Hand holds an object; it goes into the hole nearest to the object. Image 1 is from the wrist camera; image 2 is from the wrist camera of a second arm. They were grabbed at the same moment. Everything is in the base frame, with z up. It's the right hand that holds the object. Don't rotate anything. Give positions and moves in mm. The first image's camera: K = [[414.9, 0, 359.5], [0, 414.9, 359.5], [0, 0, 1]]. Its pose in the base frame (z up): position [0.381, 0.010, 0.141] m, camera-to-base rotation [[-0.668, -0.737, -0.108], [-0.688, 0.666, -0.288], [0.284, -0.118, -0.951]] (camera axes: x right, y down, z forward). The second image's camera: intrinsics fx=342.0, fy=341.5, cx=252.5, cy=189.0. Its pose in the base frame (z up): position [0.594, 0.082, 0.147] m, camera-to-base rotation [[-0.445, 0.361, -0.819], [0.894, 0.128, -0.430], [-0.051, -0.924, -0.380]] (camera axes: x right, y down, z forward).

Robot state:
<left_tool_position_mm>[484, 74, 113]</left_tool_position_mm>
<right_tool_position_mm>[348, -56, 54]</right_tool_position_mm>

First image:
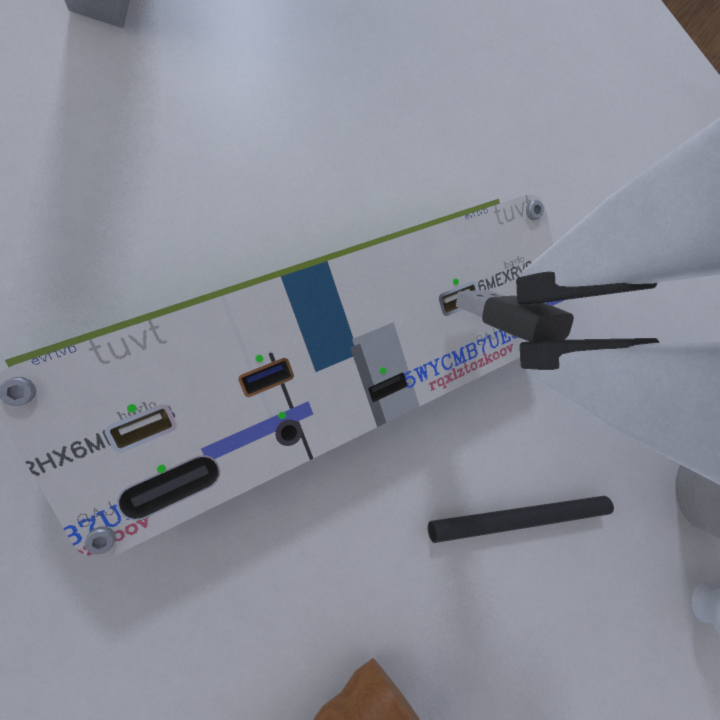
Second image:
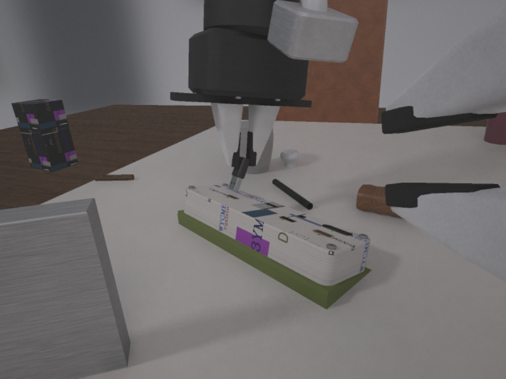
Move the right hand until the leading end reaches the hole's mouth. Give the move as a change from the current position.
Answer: [1, -1, -6]
